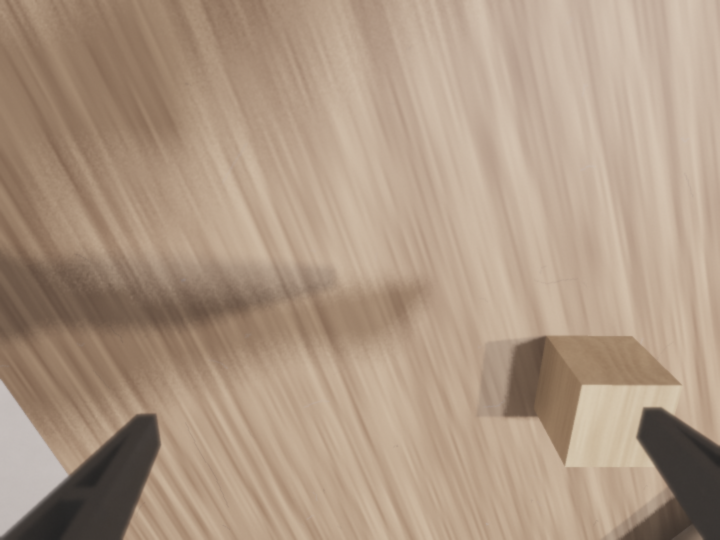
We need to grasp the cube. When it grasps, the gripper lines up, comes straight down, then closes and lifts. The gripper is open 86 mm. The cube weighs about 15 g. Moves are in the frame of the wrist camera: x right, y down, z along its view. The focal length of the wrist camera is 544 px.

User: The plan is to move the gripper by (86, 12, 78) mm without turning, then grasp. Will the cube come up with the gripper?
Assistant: Yes

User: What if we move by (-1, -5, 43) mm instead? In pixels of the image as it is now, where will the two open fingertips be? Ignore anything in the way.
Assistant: (218, 359) and (551, 356)

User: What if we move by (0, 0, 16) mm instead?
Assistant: (187, 406) and (600, 401)

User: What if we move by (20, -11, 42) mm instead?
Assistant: (299, 338) and (633, 335)

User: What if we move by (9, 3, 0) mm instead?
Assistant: (212, 443) and (691, 436)
